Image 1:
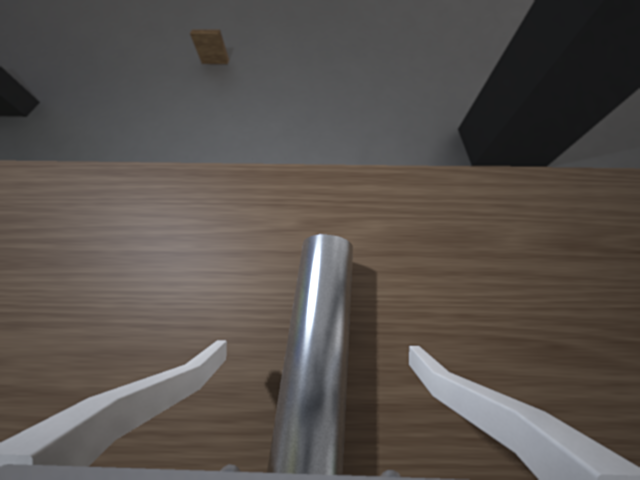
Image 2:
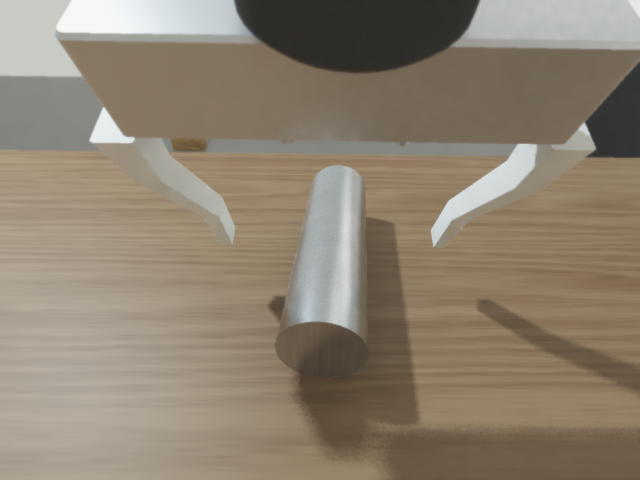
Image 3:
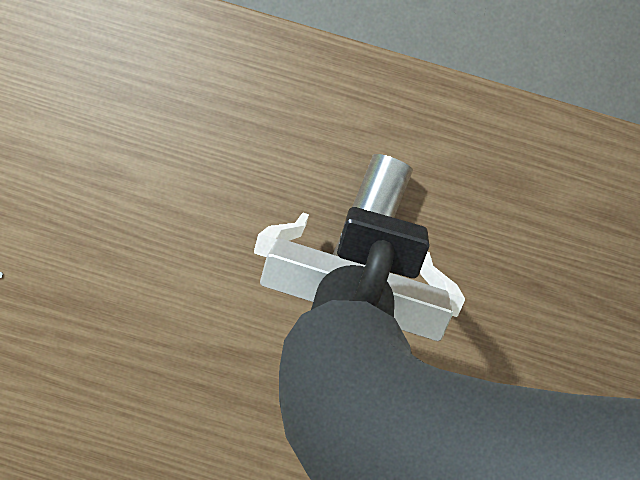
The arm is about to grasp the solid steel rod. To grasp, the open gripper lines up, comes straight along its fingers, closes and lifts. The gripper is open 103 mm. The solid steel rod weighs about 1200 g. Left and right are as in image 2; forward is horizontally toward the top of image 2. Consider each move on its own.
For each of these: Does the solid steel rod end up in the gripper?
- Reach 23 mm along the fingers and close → Yes.
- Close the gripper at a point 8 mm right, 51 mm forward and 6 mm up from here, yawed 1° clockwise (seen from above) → No.
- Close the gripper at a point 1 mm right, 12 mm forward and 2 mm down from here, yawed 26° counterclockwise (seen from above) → No.
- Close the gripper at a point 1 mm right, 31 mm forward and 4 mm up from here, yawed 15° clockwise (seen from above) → No.
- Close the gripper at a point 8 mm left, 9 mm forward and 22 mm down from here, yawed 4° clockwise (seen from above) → Yes.
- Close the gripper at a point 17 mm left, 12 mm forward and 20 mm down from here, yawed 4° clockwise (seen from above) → Yes.
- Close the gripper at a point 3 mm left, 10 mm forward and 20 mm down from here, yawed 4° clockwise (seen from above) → Yes.
